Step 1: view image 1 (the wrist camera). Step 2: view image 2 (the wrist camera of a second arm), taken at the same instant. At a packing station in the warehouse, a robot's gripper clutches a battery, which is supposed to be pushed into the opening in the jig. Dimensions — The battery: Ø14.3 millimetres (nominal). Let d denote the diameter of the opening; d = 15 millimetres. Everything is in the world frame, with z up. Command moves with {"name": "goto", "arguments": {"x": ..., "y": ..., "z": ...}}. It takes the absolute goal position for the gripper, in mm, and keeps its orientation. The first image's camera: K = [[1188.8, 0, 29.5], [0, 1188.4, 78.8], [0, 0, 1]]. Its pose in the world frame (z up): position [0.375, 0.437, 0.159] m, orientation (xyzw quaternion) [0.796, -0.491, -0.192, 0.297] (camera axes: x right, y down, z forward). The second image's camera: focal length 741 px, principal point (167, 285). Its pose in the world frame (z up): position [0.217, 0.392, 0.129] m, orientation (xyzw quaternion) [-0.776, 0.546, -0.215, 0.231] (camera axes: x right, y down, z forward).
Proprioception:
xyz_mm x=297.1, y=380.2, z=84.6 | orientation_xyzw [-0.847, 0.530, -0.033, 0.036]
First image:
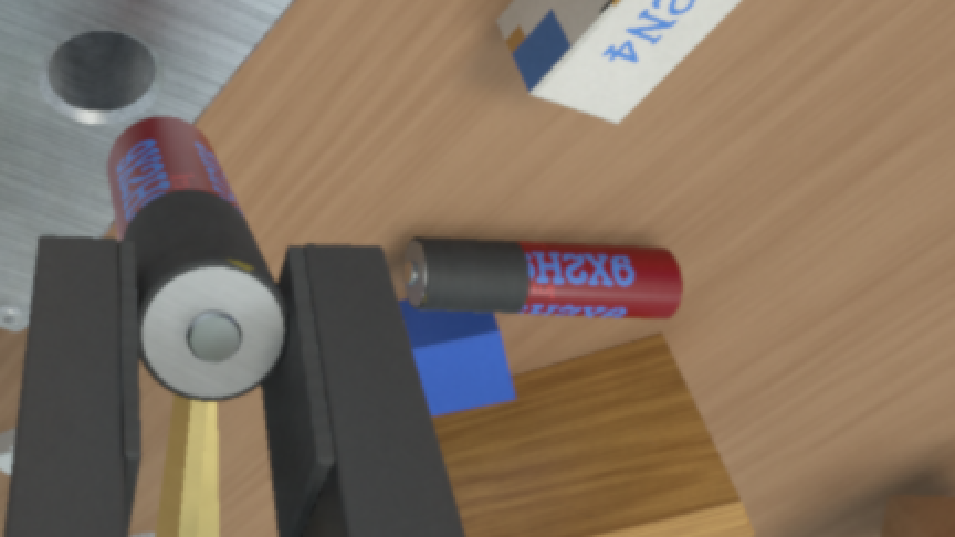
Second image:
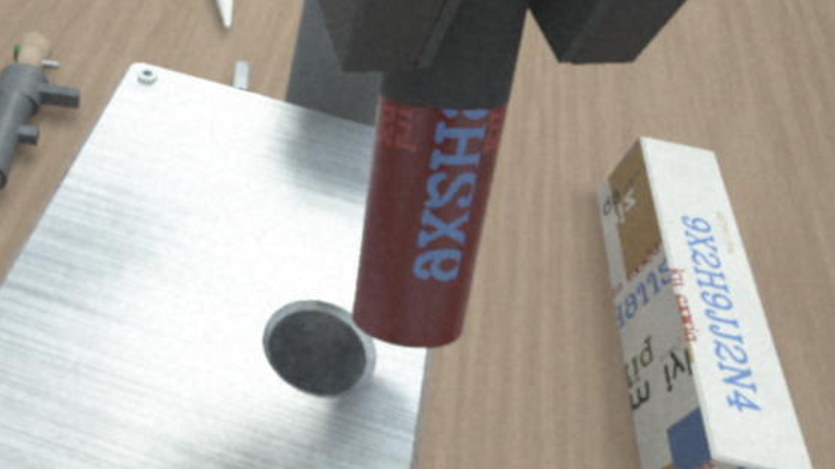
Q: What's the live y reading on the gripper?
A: 380.2 mm

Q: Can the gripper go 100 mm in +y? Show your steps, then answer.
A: Now at x=297.1, y=380.2, z=84.6
Move by x=0.0, y=100.0, z=0.0
x: 297.1 + 0.0 = 297.1
y: 380.2 + 100.0 = 480.2
z: 84.6 + 0.0 = 84.6
So: {"name": "goto", "arguments": {"x": 297.1, "y": 480.2, "z": 84.6}}

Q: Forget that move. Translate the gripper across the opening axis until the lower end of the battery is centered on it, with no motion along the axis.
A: {"name": "goto", "arguments": {"x": 298.0, "y": 389.1, "z": 84.6}}
